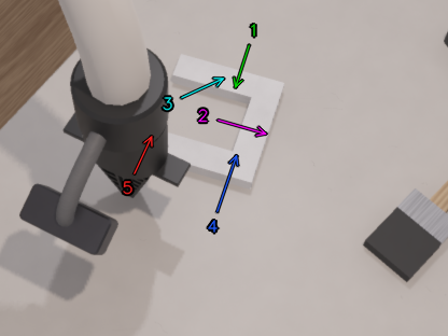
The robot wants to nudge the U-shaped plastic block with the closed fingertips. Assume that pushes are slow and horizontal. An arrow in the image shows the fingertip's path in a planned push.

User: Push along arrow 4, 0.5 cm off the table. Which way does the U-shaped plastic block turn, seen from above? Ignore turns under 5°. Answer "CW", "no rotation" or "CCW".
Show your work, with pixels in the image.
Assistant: The push goes from [217, 211] to [236, 155].
In the image, it goes mostly up.
The center of mass is at [223, 122].
The push's line passes right of the center of mass.
Pushing up, right of the center of mass, turns it counterclockwise.
Answer: CCW
